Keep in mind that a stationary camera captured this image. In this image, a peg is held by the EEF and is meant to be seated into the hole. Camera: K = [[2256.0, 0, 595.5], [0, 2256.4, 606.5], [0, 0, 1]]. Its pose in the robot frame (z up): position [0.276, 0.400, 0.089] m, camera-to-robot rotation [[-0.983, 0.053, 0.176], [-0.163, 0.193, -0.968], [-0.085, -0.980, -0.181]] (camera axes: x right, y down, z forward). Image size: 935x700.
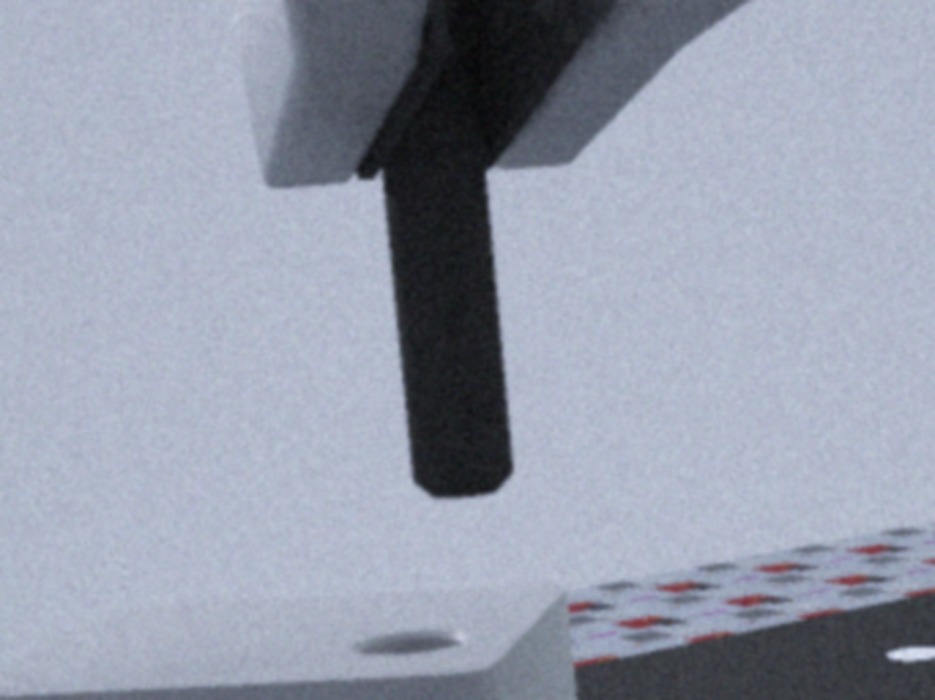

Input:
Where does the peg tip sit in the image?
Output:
(465, 493)
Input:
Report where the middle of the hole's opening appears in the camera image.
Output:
(410, 642)
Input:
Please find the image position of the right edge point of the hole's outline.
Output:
(463, 637)
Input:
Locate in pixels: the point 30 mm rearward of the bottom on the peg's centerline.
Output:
(435, 192)
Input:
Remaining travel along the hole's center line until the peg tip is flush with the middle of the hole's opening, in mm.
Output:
14 mm
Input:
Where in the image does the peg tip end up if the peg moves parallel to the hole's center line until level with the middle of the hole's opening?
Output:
(478, 632)
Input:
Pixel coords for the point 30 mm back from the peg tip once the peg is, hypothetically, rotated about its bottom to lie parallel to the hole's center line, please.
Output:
(435, 192)
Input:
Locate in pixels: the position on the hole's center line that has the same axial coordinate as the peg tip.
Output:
(396, 502)
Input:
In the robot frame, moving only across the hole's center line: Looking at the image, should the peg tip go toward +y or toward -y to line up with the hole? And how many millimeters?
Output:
+y, 3 mm
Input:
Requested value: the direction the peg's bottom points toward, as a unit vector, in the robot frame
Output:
[0.00, 0.00, -1.00]
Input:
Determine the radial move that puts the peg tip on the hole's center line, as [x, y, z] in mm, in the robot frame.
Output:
[6.4, 3.1, 0.0]
